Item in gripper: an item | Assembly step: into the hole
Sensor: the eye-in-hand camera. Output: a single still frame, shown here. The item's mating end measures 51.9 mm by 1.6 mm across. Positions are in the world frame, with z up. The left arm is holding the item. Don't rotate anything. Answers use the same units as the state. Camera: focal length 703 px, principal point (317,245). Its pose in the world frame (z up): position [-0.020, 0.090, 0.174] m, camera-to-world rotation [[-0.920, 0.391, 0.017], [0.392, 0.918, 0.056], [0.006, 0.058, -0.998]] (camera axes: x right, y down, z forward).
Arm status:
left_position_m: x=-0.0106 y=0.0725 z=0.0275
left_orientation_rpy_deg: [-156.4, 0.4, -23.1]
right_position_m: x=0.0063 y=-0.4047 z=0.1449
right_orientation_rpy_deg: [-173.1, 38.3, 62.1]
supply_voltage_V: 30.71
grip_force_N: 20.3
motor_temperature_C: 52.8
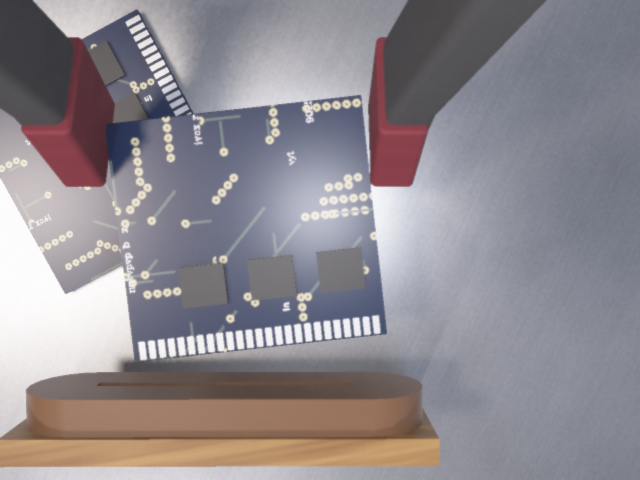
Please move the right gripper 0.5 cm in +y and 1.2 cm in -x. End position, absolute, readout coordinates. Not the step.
x=-0.0057 y=-0.3997 z=0.1449

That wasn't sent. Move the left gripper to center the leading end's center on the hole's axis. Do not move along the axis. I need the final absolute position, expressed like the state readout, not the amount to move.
x=-0.0032 y=0.0694 z=0.0240

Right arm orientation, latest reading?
[-173.1, 38.3, 62.1]
